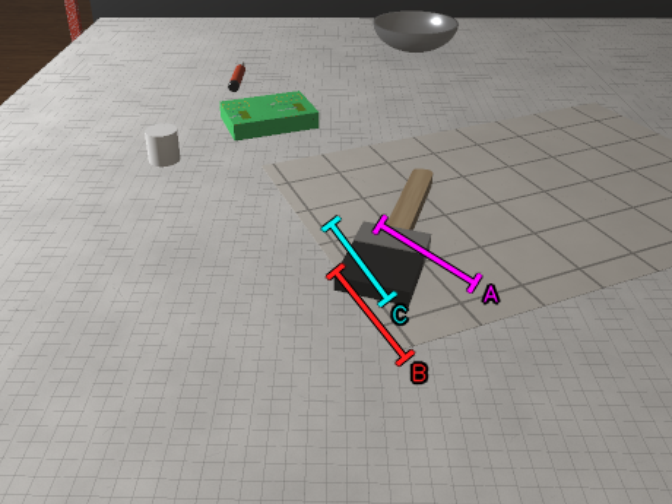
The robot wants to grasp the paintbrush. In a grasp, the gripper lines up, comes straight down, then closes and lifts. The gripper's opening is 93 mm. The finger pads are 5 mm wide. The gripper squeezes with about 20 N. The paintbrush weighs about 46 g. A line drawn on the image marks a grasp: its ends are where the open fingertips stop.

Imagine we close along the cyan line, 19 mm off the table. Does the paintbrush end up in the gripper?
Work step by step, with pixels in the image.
Open fingertips: (331, 223) and (387, 299)
Way in: clear.
Between the pads: nothing. They close 7 mm short of it.
Answer: No.
